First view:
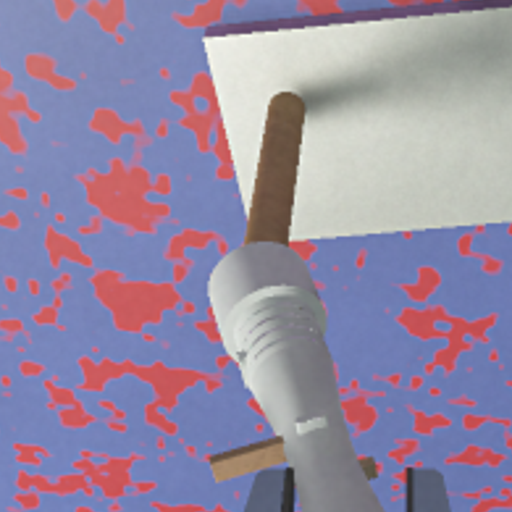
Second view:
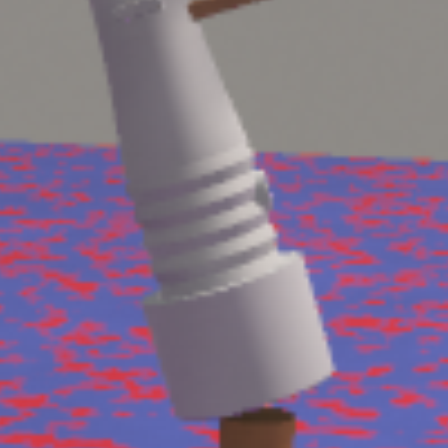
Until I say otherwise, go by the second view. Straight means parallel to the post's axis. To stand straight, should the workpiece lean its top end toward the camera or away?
toward

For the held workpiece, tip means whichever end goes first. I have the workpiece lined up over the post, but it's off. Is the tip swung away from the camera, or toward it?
Toward the camera.

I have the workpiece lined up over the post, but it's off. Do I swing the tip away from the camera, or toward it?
Away from the camera.

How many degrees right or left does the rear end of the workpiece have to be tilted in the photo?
17° right.

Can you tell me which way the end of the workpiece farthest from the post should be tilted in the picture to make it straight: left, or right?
Right

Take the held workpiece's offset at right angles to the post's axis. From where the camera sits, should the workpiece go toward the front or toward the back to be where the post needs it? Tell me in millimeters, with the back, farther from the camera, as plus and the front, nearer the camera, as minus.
+1.8 mm

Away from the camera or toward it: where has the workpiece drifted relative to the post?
Toward it
